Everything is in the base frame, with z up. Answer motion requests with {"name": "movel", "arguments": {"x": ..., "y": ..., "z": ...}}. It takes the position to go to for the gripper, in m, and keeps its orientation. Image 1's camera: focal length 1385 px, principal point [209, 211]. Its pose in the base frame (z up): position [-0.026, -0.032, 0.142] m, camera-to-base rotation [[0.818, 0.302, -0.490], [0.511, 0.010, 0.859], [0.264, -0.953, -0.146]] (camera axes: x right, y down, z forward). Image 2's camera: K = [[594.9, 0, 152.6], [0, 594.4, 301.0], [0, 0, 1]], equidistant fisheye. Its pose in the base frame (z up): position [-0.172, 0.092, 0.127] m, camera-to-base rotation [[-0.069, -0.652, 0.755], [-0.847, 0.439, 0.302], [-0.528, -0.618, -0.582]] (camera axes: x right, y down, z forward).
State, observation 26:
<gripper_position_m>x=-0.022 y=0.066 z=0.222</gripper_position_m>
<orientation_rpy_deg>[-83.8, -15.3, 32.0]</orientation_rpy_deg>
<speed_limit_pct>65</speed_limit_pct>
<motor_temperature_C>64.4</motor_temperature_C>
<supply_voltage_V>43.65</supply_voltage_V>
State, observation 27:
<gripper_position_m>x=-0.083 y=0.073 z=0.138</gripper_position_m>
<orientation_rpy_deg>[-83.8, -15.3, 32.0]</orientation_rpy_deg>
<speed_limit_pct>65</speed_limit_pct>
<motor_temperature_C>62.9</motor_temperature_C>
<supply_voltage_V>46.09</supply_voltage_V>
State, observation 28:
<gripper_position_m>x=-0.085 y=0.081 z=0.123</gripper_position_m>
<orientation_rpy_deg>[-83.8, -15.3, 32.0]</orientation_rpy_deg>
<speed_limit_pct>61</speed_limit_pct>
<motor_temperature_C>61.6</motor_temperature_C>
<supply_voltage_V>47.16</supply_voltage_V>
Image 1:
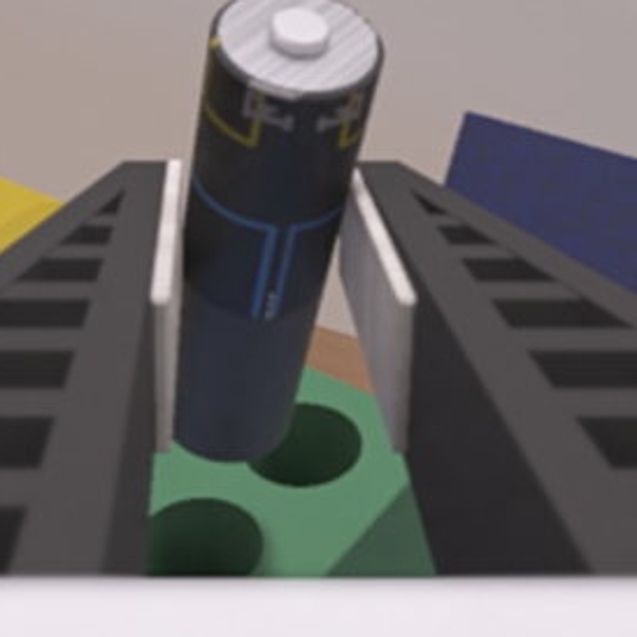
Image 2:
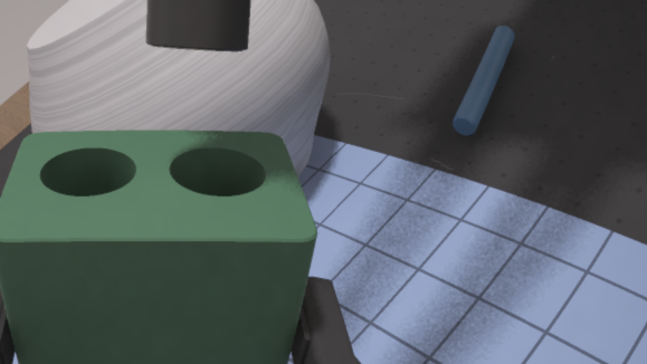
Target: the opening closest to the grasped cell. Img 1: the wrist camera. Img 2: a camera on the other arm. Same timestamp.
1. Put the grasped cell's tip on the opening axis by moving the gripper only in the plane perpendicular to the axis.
{"name": "movel", "arguments": {"x": -0.088, "y": 0.078, "z": 0.121}}

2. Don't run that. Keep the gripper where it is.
{"name": "movel", "arguments": {"x": -0.085, "y": 0.081, "z": 0.123}}
